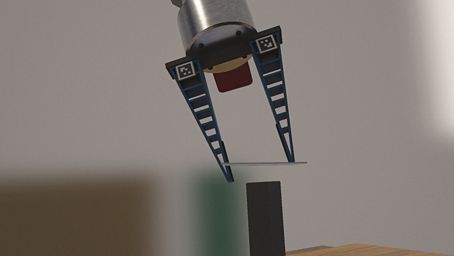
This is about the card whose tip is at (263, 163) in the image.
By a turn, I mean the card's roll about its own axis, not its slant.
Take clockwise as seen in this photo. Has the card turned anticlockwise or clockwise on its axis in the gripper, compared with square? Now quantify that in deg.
16° clockwise
